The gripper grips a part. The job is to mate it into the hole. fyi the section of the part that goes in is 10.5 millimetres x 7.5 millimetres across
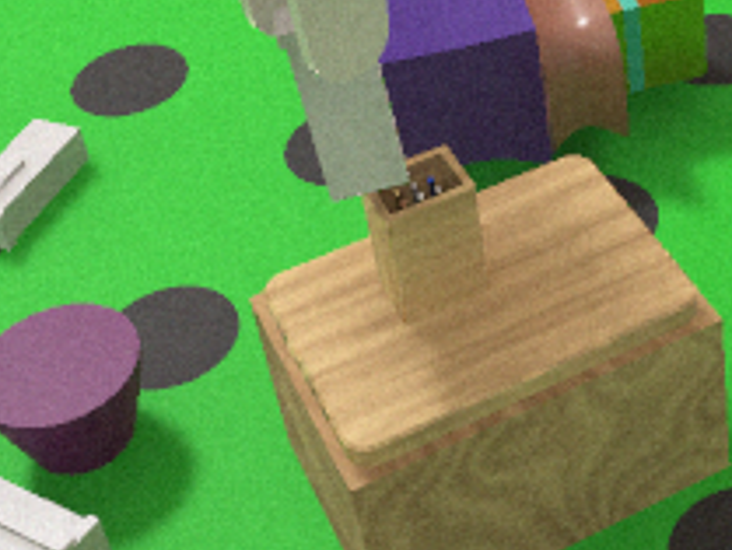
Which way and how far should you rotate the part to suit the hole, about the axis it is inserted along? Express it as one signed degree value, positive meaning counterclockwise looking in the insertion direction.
+15°

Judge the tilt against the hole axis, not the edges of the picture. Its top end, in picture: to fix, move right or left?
right

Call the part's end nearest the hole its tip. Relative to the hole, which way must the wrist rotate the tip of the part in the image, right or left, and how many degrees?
Left, 4 degrees

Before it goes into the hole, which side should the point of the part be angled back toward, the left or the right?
It should be angled back toward the left.

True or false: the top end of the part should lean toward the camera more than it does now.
True

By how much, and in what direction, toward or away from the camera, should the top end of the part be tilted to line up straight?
7° toward the camera

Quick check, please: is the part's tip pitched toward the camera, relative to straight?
Yes

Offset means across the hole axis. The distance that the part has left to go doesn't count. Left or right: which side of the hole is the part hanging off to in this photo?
left

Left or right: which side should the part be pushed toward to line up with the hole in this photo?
right

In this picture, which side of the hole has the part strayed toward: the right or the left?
It has strayed toward the left.

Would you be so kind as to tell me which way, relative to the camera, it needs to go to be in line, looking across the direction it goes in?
Away from the camera

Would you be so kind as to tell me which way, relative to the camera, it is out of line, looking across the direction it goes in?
Toward the camera

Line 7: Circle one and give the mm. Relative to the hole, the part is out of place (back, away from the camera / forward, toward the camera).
Forward, toward the camera, 1.8 mm
